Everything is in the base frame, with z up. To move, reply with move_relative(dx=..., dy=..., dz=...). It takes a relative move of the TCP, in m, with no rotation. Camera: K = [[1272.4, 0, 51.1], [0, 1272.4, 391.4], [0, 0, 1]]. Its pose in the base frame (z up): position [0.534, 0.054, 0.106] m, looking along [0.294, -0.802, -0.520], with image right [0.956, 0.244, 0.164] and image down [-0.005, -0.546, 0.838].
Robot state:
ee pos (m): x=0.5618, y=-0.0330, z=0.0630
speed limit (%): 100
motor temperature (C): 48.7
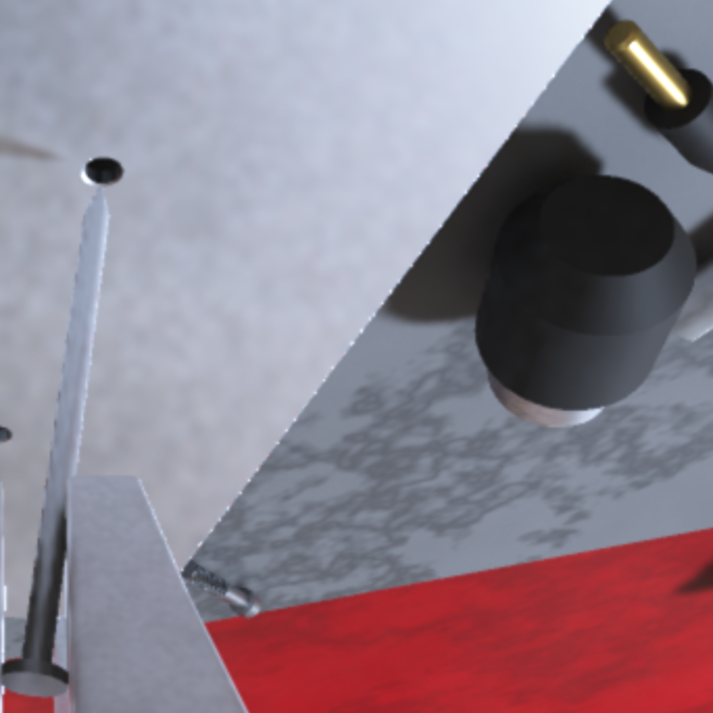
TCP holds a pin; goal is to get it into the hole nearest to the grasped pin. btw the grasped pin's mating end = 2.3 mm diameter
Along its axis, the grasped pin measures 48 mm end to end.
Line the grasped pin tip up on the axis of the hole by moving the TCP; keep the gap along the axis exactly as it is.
move_relative(dx=0.0004, dy=-0.0004, dz=0.0001)

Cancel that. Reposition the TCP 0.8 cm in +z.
move_relative(dx=0.0000, dy=0.0000, dz=0.0080)
